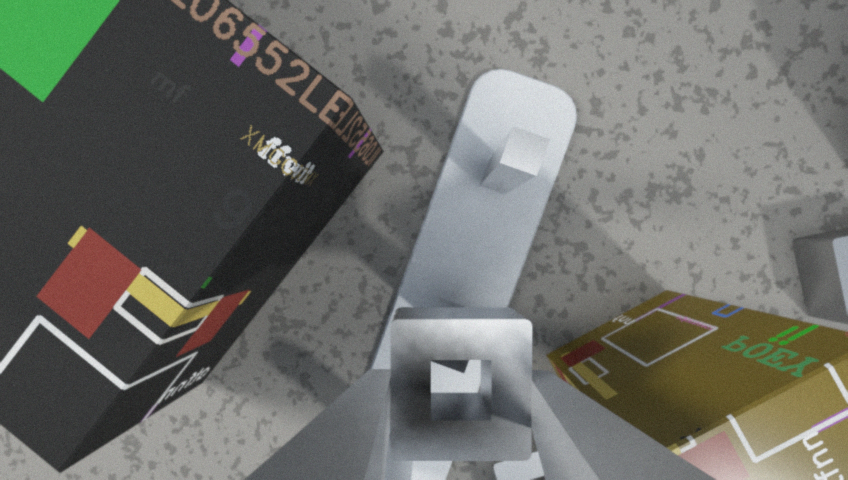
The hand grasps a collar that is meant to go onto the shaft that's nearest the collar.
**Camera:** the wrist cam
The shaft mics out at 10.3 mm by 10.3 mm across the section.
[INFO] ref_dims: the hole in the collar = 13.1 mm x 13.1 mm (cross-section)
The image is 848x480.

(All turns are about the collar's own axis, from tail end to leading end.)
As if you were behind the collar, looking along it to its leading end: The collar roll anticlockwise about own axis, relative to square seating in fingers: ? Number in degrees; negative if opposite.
0
